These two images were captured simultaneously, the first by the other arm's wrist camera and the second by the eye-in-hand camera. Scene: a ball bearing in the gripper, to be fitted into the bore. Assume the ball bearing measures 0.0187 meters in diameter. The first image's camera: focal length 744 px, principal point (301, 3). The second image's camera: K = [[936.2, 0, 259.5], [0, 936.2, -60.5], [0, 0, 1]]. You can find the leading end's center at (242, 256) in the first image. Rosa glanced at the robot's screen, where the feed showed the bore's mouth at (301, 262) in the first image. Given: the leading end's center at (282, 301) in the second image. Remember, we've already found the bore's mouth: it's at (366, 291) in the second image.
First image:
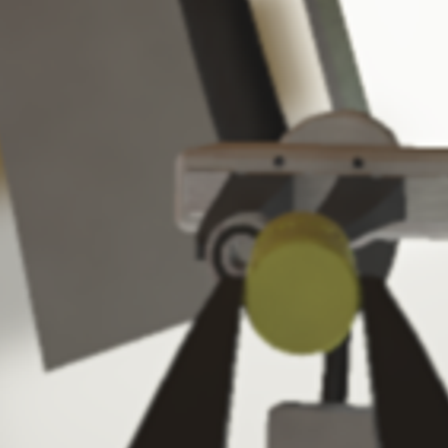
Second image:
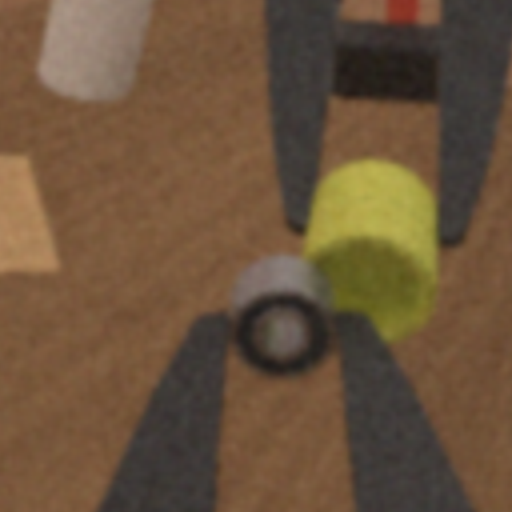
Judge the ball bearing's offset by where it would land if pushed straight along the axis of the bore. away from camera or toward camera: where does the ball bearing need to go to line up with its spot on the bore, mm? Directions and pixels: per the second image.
toward camera, 2.2 mm
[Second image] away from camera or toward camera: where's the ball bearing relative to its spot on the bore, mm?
away from camera, 2.2 mm
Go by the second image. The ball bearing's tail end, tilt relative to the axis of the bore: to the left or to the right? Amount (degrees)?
right, 9°
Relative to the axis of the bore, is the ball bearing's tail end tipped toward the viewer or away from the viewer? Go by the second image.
toward
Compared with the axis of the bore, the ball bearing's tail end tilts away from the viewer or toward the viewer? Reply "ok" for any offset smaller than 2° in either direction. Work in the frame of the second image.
toward
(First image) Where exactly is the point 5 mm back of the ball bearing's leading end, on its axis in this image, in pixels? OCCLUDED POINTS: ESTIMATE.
(246, 252)
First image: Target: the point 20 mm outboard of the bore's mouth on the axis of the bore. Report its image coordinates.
(301, 239)
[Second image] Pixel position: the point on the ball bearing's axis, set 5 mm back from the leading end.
(282, 319)
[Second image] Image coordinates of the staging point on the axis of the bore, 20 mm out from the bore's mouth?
(358, 376)
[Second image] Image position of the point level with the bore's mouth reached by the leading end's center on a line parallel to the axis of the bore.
(285, 284)
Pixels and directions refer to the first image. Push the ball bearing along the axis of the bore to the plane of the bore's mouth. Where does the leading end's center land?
(240, 261)
